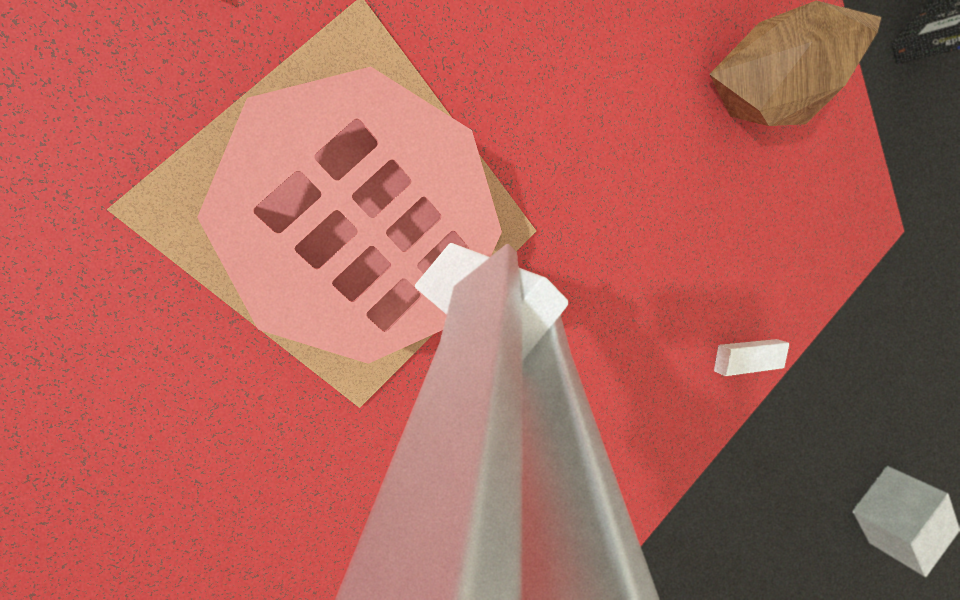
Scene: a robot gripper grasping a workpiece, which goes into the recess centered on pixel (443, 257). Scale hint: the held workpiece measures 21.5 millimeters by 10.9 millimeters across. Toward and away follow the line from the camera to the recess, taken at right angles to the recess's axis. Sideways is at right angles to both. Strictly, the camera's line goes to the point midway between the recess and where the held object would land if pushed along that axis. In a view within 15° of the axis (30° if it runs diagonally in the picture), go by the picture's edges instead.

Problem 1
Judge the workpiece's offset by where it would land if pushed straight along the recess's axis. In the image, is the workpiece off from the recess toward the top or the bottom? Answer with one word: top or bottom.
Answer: bottom
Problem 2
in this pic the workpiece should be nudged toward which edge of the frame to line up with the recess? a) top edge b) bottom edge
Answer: a
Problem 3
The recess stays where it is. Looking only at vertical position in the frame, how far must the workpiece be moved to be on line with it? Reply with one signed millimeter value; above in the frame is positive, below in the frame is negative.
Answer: +6 mm
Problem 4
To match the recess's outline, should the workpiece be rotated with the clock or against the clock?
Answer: with
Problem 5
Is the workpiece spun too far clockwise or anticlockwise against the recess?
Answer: anticlockwise
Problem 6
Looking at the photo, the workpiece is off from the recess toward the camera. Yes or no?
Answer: Yes
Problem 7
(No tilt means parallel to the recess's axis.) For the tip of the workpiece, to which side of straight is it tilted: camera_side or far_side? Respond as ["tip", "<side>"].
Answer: ["tip", "camera_side"]
